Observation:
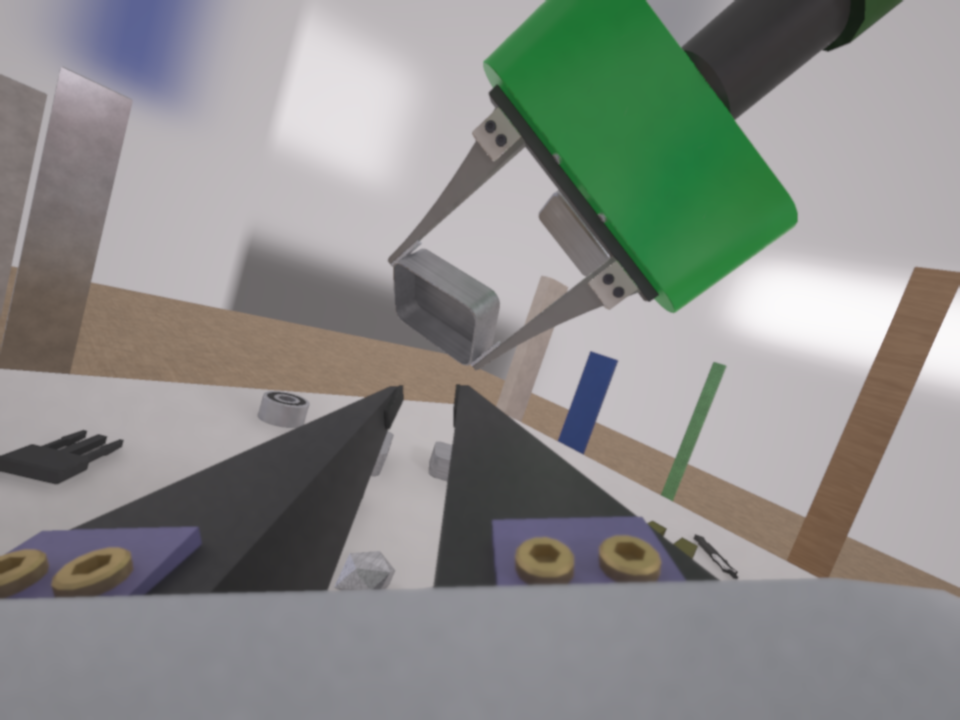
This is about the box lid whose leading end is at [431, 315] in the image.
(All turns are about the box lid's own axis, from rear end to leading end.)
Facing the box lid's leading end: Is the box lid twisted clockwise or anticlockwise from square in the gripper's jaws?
Anticlockwise

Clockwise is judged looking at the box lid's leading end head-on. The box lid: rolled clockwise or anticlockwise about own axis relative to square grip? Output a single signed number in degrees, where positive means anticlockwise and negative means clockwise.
28
